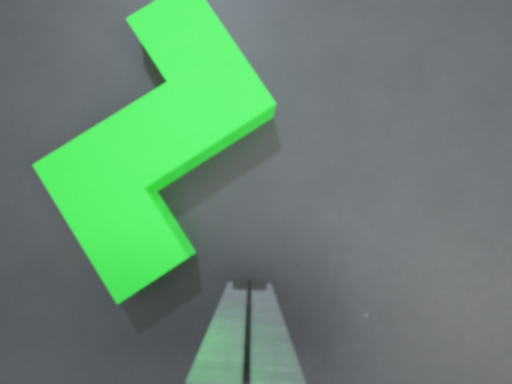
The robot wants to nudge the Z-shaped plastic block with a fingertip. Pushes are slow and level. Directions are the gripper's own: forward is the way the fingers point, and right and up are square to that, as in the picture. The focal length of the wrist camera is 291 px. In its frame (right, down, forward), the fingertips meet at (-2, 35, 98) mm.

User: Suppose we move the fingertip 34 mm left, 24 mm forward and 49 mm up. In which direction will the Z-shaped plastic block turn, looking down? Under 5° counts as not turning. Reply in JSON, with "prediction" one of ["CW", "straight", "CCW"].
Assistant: {"prediction": "straight"}

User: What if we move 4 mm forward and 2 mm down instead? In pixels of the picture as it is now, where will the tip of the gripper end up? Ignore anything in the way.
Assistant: (249, 291)

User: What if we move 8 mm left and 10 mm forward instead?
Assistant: (227, 276)
